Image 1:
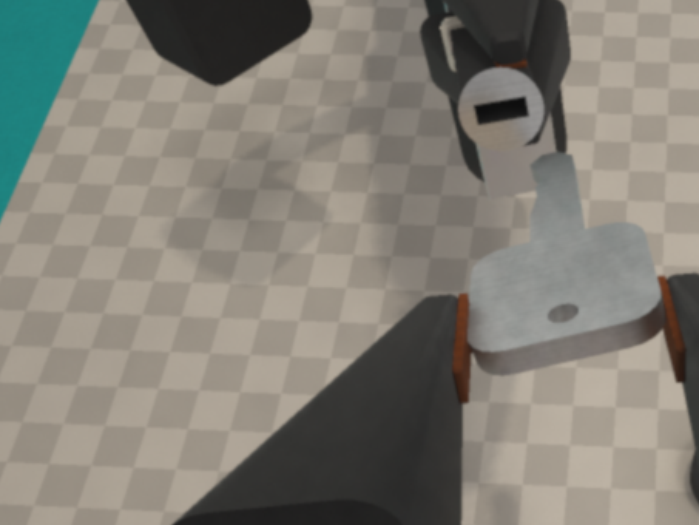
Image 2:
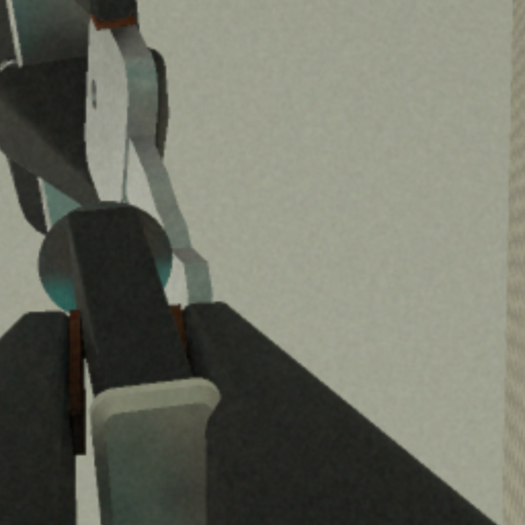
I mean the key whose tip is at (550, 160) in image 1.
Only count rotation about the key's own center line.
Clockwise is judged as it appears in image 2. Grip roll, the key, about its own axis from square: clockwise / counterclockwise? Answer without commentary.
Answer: clockwise

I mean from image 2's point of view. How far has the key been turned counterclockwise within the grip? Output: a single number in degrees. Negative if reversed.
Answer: -9

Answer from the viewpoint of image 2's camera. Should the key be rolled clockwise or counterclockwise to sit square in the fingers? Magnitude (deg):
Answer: counterclockwise, 9°
